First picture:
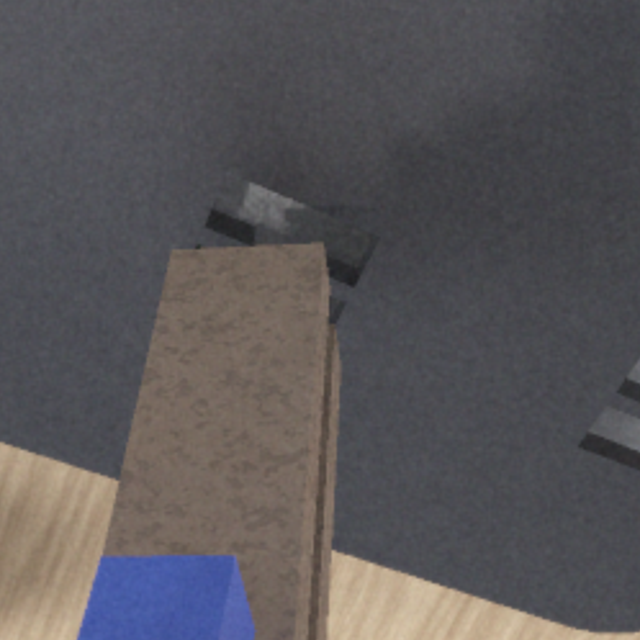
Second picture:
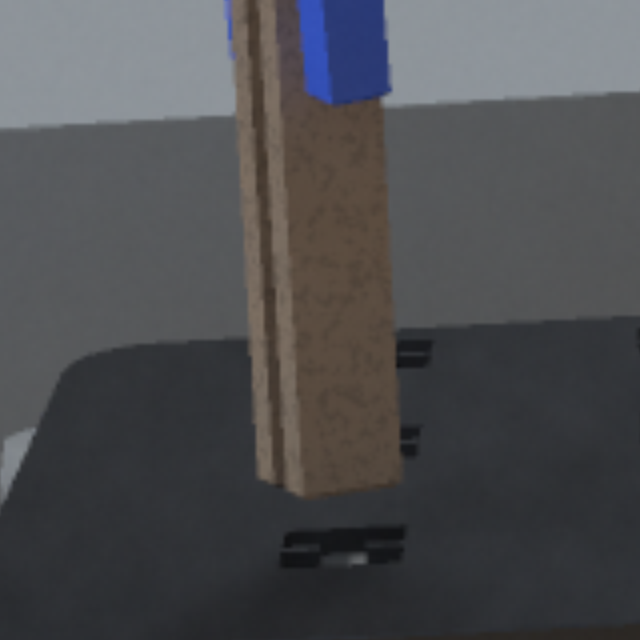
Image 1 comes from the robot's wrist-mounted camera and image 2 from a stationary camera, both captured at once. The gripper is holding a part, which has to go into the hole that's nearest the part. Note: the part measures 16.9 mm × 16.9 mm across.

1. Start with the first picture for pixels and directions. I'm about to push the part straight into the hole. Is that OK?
No. Tilt the part's tail end 4 degrees farther from the camera, pivoting on its leading end. Twist it 28 degrees clockwise, as seen from its tail end. Move the part 1.1 mm right and 0.9 mm farther from the camera. Then guide it straight in.
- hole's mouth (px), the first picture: [277, 265]
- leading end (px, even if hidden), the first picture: [260, 305]
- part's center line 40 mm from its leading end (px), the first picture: [230, 529]
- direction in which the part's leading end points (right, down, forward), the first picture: [-0.11, -0.67, 0.74]
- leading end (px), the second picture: [330, 485]
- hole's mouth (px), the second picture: [342, 546]
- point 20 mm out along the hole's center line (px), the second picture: [333, 423]
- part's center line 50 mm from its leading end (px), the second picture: [312, 166]
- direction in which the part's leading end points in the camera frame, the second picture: [0.04, 0.98, 0.21]
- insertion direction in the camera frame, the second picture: [0.06, 0.96, 0.28]
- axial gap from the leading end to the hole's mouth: 9.9 mm
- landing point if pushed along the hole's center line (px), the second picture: [335, 545]
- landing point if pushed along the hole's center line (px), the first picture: [269, 257]
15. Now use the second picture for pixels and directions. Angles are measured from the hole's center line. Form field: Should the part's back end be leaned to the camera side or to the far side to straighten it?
The back end should be leaned 4° to the camera side.
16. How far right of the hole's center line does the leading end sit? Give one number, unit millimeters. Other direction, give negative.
-1.2
